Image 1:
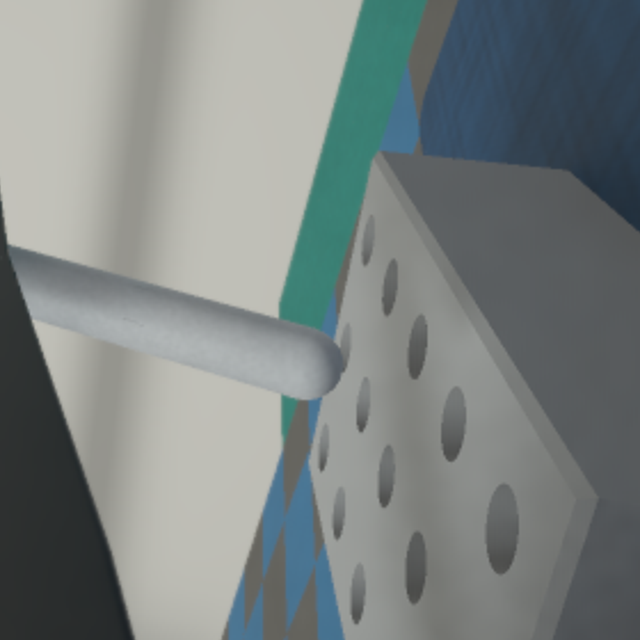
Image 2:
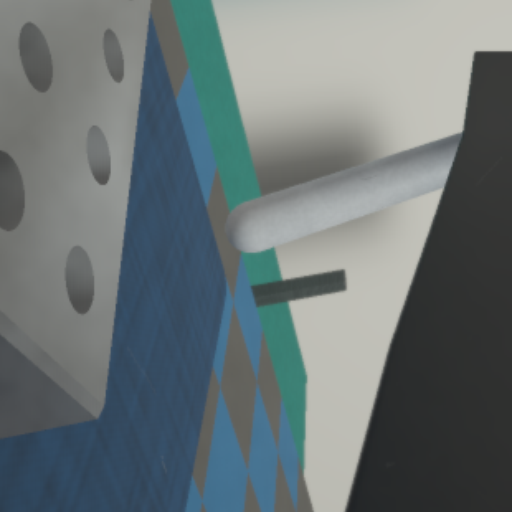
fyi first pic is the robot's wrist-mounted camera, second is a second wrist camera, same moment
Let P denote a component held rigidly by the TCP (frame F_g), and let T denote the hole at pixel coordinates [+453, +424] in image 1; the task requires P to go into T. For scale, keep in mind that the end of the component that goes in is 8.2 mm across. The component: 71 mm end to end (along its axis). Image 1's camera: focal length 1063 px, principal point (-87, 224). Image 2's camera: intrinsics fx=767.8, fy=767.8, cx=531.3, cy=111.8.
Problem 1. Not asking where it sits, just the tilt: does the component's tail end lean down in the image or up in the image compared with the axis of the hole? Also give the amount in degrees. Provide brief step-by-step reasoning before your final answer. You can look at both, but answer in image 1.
Tip at (341, 374)
30 mm back along its center line: (85, 300)
If it were straight, that would be at (71, 334)
The difference has a component of 37.7 px up in the image
At about 8.39 px/mm, that's 37.7 / 8.39 = 4.5 mm
Its tail end leans asin(4.5 / 30) = 9° that way, so its tip points down in the image
Final answer: 9 deg up
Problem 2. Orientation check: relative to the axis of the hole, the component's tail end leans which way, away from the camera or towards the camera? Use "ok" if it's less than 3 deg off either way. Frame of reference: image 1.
away
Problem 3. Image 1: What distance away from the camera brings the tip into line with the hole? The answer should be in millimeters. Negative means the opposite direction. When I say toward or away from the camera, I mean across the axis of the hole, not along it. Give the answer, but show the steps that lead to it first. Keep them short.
Image 1: tip at (341, 374), hole at (453, 424)
Image 2: tip at (226, 235), hole at (99, 155)
Let g be the gap along the axis, d the offset away from image 1's camera, and s the offset downward in image 1
s ≈ -3.8 mm
In image 1 it looks 11.4 mm out along the axis: 0.96 g + 0.28 d = 11.4
In image 2 it looks 15.3 mm across the axis (down is positive): -0.97 d - 0.23 s = 15.3
Solving: g = 16.2 mm, d = -14.9 mm
Final answer: 14.9
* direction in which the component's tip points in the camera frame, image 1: [0.89, 0.25, -0.39]
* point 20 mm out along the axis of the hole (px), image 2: (236, 135)
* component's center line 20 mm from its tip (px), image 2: (351, 193)
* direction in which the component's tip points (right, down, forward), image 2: [-0.89, 0.29, -0.36]
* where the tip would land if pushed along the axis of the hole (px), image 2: (115, 254)
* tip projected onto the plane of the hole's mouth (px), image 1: (499, 396)
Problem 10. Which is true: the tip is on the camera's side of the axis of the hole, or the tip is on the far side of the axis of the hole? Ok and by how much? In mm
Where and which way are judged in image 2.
1.2 mm to the far side
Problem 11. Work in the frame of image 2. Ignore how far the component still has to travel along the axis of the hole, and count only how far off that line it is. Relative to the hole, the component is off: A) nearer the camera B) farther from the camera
B
